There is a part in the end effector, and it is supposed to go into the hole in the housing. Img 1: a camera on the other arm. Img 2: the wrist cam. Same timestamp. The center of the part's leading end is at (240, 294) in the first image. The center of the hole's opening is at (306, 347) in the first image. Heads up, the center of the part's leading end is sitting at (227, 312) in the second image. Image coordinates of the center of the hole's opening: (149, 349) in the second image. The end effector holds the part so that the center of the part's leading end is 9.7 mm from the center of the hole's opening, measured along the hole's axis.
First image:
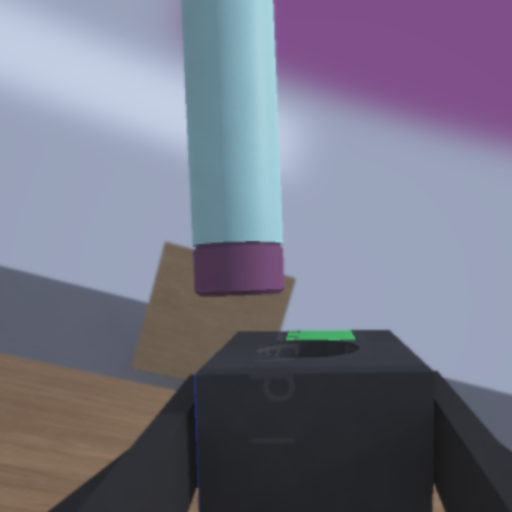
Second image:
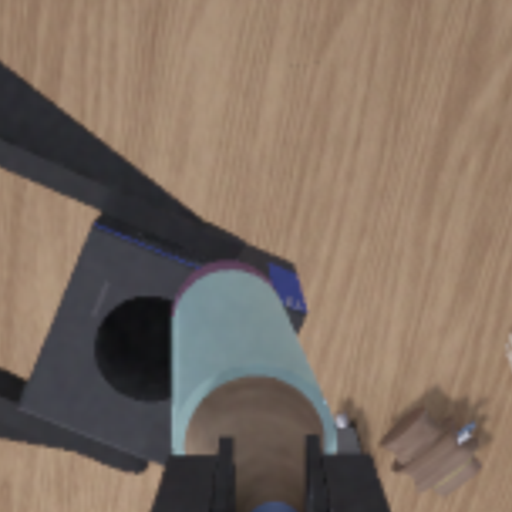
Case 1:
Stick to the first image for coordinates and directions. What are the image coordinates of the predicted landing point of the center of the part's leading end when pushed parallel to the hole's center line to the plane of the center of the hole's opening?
(241, 340)
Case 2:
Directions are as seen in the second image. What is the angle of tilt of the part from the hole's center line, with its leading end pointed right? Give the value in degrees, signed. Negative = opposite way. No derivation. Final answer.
-3
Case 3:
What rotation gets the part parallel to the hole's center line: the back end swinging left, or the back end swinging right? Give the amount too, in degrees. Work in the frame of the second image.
Left, 3°
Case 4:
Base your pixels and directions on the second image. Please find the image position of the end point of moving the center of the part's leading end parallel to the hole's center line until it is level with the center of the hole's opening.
(227, 301)
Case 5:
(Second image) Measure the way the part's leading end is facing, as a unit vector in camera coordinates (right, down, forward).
[-0.08, -0.18, 0.98]
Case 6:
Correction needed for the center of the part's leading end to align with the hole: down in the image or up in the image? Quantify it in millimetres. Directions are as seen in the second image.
Down, 9 mm
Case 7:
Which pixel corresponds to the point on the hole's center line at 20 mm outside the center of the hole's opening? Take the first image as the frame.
(305, 243)
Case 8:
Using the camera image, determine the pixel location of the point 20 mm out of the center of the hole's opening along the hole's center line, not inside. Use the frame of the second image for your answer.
(140, 379)
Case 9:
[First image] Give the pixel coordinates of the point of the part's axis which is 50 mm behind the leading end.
(229, 53)
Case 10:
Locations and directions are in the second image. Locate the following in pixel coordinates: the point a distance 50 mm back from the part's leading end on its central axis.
(244, 392)
